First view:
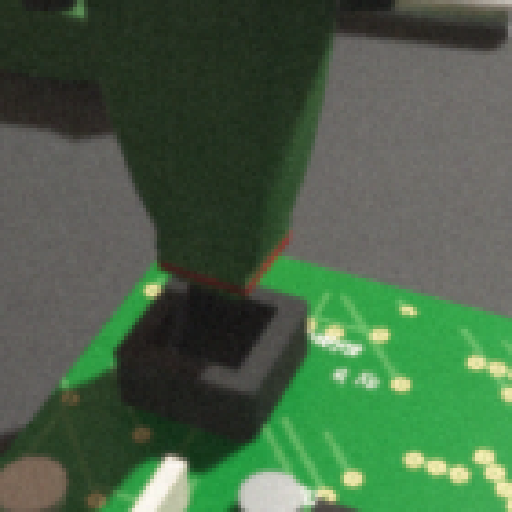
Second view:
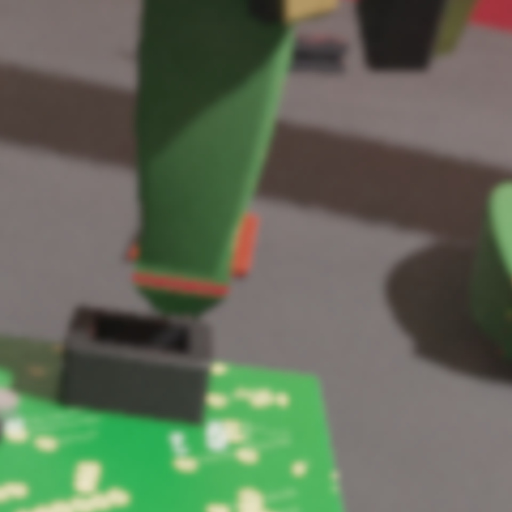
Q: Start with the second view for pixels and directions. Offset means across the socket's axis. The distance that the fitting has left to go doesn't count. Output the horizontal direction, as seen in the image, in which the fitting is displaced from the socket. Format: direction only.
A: right

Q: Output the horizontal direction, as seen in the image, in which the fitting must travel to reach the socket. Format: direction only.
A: left

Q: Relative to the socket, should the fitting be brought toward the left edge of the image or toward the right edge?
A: It should be brought toward the left edge.
